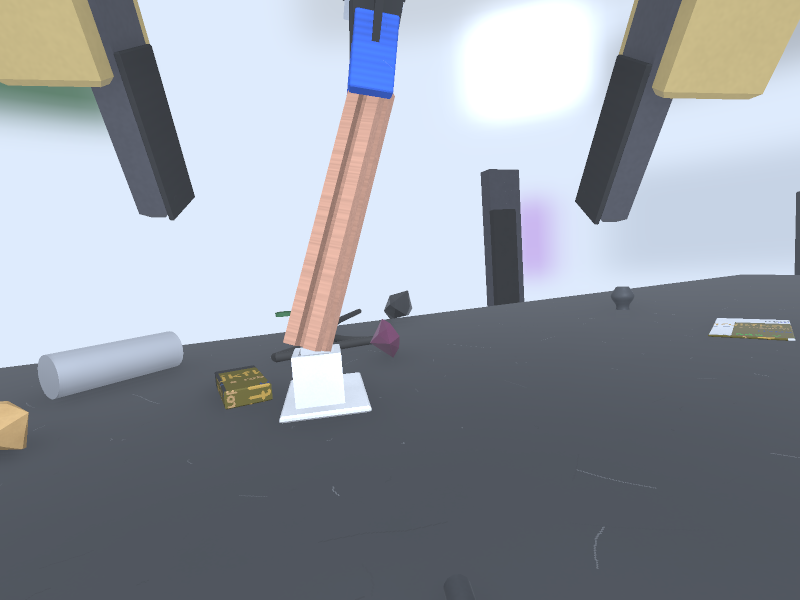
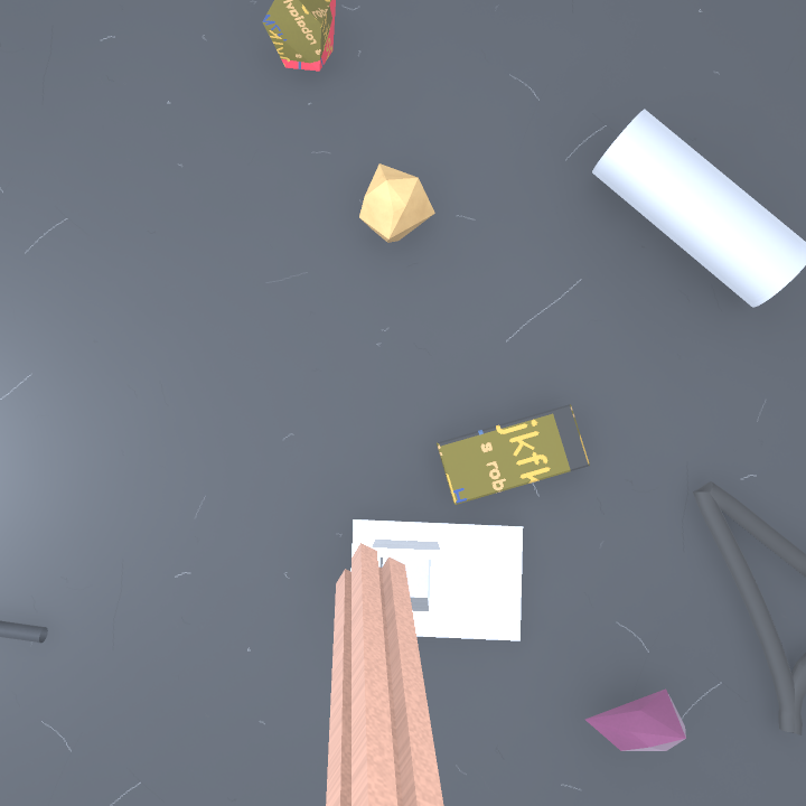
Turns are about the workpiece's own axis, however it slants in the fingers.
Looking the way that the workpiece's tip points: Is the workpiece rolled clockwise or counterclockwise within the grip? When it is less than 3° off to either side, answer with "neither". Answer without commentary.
Clockwise
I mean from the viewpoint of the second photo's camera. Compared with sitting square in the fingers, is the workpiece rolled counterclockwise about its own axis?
No
